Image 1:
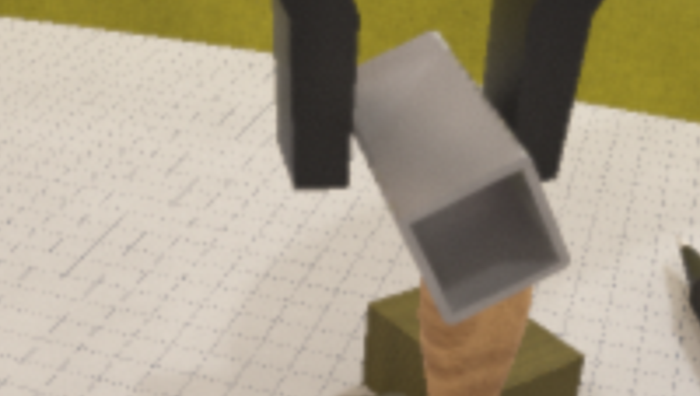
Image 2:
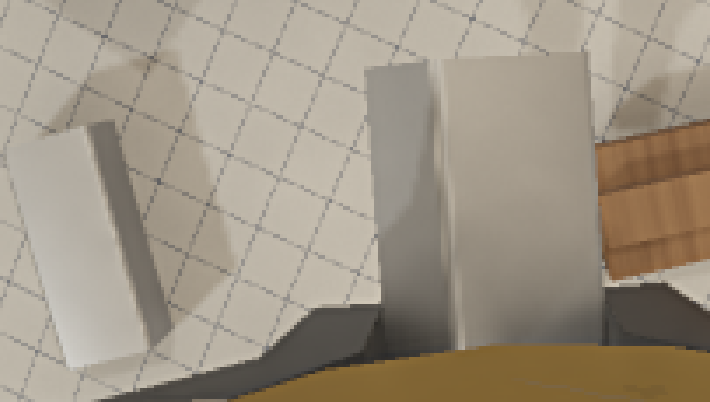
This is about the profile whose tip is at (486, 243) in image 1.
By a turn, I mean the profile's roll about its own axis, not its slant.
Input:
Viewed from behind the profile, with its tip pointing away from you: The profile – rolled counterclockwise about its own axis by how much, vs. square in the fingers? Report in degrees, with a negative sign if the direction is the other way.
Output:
-28
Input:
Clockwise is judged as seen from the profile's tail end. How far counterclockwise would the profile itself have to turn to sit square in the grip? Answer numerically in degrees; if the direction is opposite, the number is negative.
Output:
28
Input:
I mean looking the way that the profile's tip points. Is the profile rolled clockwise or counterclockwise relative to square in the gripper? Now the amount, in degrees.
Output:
clockwise, 28 degrees
